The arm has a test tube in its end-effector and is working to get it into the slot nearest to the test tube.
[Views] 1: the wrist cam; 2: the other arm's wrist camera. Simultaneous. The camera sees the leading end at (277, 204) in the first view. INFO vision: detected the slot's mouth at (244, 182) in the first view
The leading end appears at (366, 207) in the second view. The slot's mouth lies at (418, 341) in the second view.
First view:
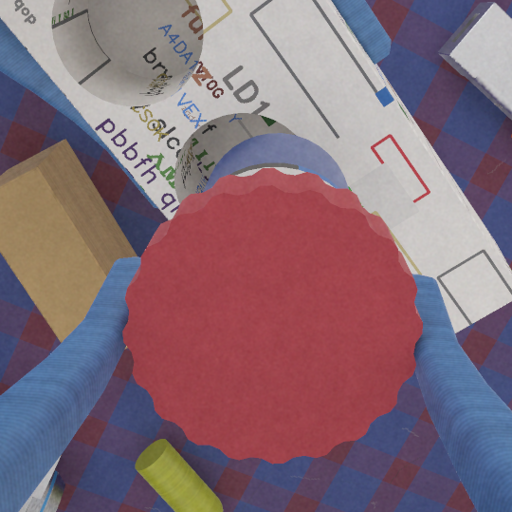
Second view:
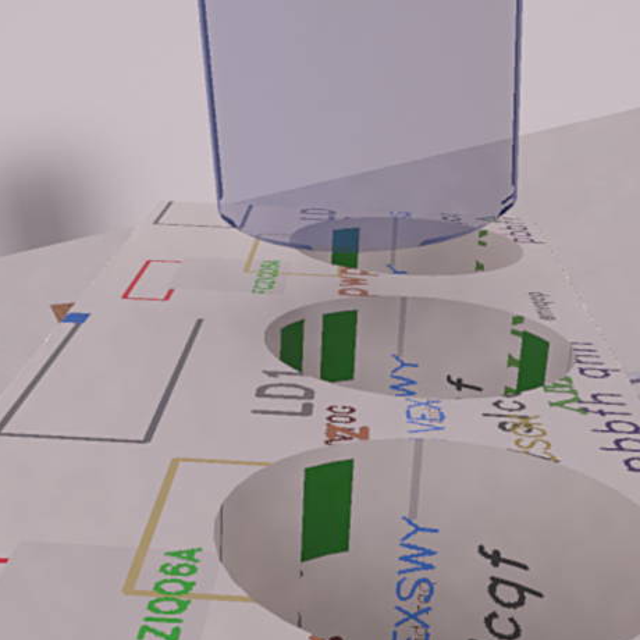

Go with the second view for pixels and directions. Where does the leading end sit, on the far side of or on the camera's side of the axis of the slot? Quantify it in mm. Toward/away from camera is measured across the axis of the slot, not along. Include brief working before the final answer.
The second view: leading end at (366, 207), slot at (418, 341)
The first view: leading end at (277, 204), slot at (244, 182)
Let g be the gap along the axis, d the offset away from the second view's camera, and s the offset to the right in the second view
s ≈ -5.6 mm
In the second view it looks 11.9 mm out along the axis: 0.95 g + 0.32 d + 0.01 s = 11.9
In the first view it looks 6.9 mm across the axis (right is positive): 0.73 d - 0.69 s = 6.9
Solving: g = 11.2 mm, d = 4.2 mm
Answer: Far side, 4.2 mm
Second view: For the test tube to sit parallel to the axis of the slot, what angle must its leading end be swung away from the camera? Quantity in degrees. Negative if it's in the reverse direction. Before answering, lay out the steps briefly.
Leading end at (366, 207)
10 mm back along its center line: (362, 97)
If it were straight, that would be at (372, 96)
The difference has a component of 1.3 px towards the camera
At about 1.46 px/mm, that's 1.3 / 1.46 = 0.9 mm
Its tail end leans asin(0.9 / 10) = 5° that way, so its leading end points away from the camera
Answer: -5
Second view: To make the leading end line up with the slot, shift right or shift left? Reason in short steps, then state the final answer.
Leading end at (366, 207), slot at (418, 341)
Gap along the axis ≈ 11.2 mm
Pushed straight in, it lands at (359, 323)
Its miss has a component of 59.5 px left
Scale that way ≈ 10.62 px/mm
Offset = 59.5 / 10.62 = 5.6 mm
Answer: Right
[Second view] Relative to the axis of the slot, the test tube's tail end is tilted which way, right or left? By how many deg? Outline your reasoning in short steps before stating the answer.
Leading end at (366, 207)
10 mm back along its center line: (362, 97)
If it were straight, that would be at (372, 96)
The difference has a component of 9.8 px left
At about 11.3 px/mm, that's 9.8 / 11.3 = 0.9 mm
Its tail end leans asin(0.9 / 10) = 5° that way, so its leading end points right
Answer: Left, 5 deg
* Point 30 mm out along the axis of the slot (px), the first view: (231, 242)
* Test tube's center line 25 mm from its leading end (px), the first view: (275, 243)
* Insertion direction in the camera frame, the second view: [-0.04, 0.92, 0.39]
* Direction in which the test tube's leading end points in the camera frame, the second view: [0.06, 0.89, 0.46]
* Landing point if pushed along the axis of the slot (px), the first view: (279, 184)
